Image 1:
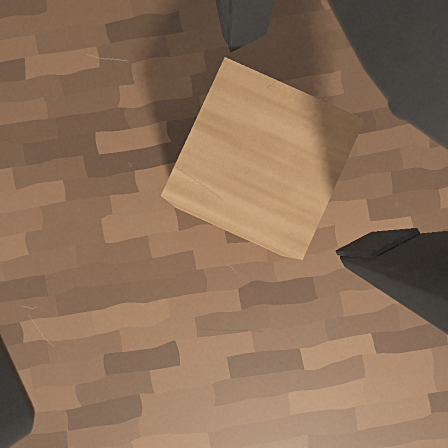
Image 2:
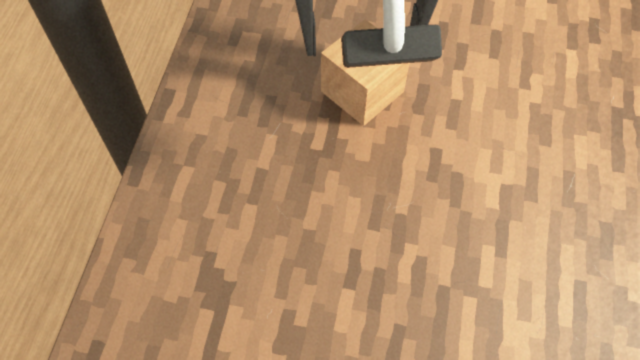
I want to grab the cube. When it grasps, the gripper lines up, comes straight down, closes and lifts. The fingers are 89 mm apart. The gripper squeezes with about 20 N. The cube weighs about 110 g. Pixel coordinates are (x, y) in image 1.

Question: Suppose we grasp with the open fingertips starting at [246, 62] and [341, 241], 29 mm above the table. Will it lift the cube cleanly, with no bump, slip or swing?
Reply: No
